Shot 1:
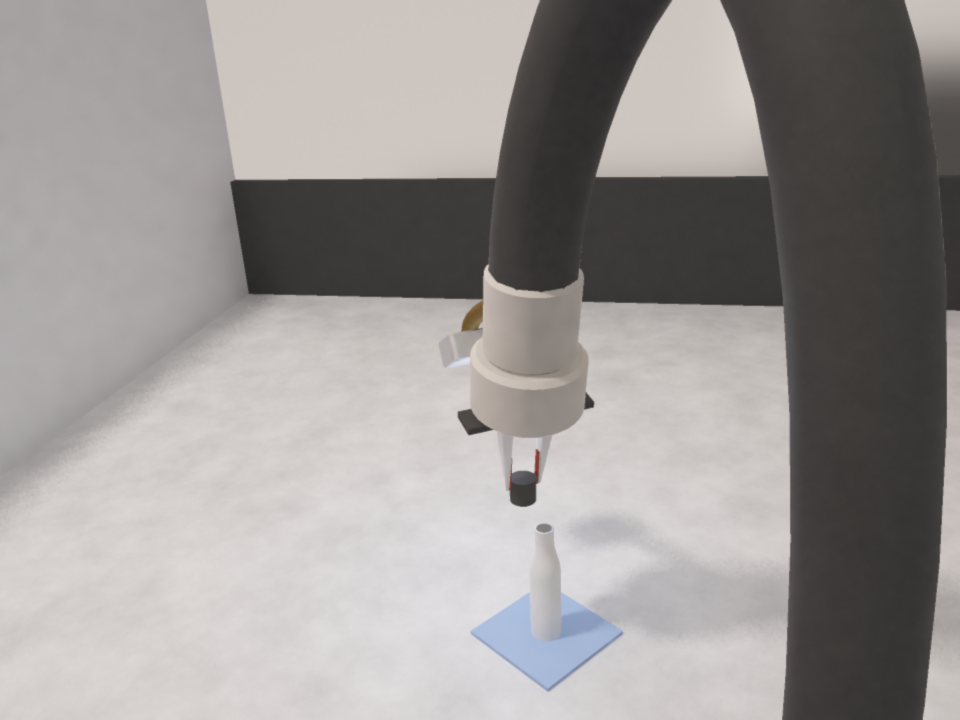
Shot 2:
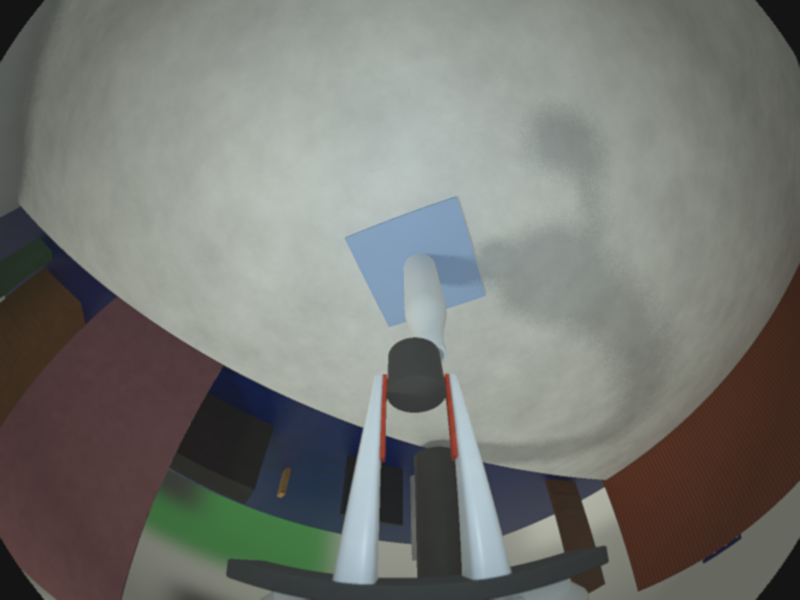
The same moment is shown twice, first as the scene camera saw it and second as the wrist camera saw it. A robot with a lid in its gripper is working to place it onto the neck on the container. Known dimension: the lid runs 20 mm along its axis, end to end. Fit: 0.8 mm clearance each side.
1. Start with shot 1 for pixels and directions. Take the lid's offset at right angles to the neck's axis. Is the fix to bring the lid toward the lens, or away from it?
Toward the lens, 11.8 mm.
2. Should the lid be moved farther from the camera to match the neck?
No
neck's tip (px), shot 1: (544, 528)
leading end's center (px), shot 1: (523, 499)
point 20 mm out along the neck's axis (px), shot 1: (543, 506)
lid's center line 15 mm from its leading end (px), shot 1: (522, 483)
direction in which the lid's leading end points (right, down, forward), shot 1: [0.04, 0.91, 0.40]
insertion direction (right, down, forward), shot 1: [0.05, 0.92, 0.40]
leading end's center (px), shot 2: (414, 356)
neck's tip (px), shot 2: (431, 356)
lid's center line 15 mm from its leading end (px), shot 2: (416, 384)
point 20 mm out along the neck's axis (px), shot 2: (435, 386)
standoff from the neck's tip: 18.8 mm
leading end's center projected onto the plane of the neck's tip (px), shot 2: (412, 329)
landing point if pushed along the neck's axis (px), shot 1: (523, 519)
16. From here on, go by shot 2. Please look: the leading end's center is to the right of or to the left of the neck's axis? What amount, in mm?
7.7 mm left
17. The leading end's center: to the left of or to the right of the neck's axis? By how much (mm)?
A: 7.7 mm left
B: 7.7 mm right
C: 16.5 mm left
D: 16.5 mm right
A
